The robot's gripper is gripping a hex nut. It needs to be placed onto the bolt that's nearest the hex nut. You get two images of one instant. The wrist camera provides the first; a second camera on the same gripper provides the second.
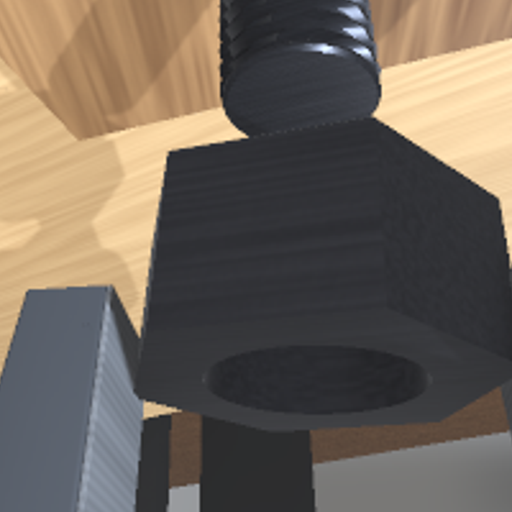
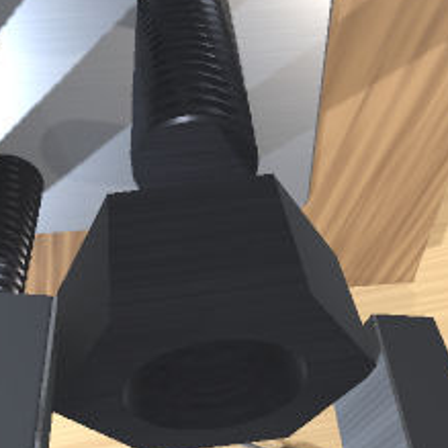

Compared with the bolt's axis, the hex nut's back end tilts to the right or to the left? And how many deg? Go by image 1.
Left, 4°
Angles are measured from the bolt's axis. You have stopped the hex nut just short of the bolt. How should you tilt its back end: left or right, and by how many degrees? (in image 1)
Right, 4°
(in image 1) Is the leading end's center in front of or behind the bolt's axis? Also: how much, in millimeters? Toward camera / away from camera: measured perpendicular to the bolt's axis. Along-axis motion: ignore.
In front, 2.9 mm
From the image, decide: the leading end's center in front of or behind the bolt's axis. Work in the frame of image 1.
In front
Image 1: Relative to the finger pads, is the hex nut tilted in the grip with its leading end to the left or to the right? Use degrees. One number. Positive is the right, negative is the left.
3
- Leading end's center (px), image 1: (314, 221)
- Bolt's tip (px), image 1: (302, 103)
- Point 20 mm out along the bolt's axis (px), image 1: (312, 224)
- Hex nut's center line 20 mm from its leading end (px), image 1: (316, 380)
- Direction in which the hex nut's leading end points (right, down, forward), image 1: [0.02, -0.84, 0.54]
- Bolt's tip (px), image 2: (195, 170)
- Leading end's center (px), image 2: (197, 271)
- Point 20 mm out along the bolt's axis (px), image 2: (202, 253)
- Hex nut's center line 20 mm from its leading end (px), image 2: (215, 387)
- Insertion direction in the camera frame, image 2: [-0.04, -0.72, 0.69]
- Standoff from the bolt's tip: 21.2 mm
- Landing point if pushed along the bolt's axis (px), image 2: (191, 182)
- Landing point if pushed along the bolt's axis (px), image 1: (303, 90)
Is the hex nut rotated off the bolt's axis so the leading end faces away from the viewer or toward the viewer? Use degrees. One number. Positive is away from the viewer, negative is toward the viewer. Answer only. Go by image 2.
-1
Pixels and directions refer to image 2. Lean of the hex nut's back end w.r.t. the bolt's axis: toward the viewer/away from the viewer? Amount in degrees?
Away, 1°
